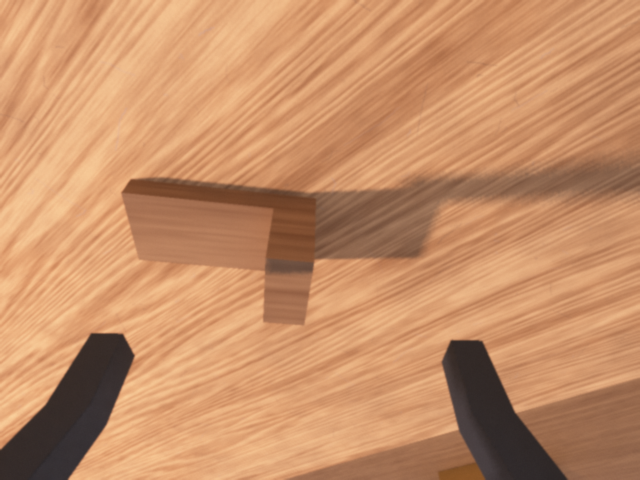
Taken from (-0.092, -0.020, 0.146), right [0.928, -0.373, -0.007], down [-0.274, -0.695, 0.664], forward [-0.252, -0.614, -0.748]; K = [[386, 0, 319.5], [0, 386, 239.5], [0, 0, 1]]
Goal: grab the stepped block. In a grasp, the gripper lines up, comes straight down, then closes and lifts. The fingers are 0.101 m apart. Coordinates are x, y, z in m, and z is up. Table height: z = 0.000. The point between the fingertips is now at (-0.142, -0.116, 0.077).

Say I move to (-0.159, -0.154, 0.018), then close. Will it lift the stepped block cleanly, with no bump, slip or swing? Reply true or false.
false
